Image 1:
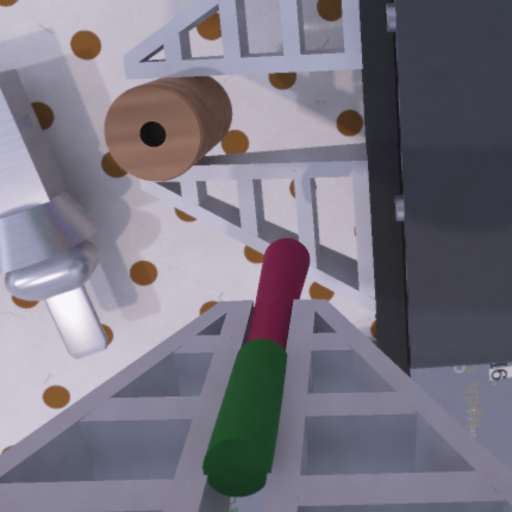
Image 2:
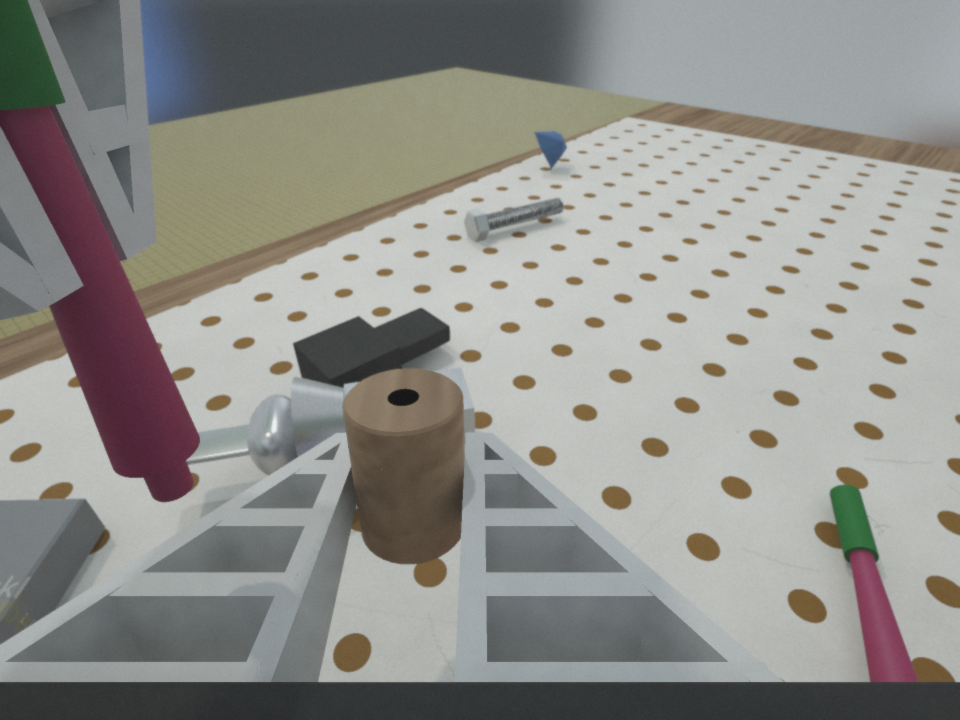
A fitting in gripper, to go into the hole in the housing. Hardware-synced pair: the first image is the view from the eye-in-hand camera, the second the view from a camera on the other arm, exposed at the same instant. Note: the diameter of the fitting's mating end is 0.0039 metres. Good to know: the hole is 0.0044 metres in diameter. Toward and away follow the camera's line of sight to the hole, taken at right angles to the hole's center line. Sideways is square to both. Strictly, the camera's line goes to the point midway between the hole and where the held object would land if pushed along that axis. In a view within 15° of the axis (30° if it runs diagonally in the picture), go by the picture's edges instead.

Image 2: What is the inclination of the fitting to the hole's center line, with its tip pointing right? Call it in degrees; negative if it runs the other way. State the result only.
+2
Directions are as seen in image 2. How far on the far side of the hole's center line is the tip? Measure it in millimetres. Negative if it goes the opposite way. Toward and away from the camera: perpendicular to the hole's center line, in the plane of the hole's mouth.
-12.8
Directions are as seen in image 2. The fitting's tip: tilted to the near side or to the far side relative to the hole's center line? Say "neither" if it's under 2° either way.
neither
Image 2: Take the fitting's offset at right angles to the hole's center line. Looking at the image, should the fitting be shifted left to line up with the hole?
No
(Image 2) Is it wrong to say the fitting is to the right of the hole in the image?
Yes
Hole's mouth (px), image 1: [152, 134]
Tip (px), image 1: [289, 248]
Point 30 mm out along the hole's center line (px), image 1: [72, 181]
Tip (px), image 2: [173, 488]
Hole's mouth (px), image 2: [403, 397]
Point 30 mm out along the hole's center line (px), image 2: [384, 173]
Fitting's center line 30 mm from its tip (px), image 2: [44, 185]
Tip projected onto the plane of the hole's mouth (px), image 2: [182, 513]
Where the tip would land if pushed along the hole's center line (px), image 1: [292, 241]
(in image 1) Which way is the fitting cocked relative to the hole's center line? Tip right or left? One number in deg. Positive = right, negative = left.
-2
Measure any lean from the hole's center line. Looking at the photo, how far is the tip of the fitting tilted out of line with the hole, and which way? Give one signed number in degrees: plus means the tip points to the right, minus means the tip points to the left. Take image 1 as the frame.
-2°
